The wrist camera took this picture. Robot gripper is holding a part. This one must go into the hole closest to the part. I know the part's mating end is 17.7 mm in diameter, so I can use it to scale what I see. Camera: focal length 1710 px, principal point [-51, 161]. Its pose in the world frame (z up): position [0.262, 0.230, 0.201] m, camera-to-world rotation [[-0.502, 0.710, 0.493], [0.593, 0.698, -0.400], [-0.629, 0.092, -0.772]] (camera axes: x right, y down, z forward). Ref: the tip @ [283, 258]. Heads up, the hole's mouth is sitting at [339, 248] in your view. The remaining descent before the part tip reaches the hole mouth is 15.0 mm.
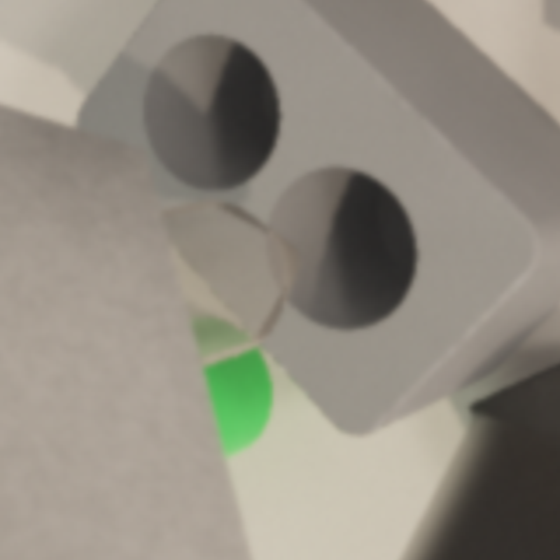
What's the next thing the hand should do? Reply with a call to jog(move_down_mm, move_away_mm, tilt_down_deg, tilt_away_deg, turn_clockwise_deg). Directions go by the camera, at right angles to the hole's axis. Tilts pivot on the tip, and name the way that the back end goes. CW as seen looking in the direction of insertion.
jog(0.7, 0.3, 0, 0, 0)

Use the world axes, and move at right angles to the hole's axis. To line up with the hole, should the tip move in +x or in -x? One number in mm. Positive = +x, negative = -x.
0.6

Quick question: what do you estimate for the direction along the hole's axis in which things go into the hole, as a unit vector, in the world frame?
[0.00, 0.00, -1.00]

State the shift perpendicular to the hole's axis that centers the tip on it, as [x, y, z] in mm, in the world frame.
[0.6, 0.5, 0.0]
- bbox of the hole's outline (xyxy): [265, 167, 417, 330]
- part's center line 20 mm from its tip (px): [196, 283]
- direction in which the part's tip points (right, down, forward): [0.63, -0.09, 0.77]
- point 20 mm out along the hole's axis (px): [262, 271]
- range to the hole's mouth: 22.2 cm
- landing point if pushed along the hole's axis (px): [340, 242]
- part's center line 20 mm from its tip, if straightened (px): [196, 283]
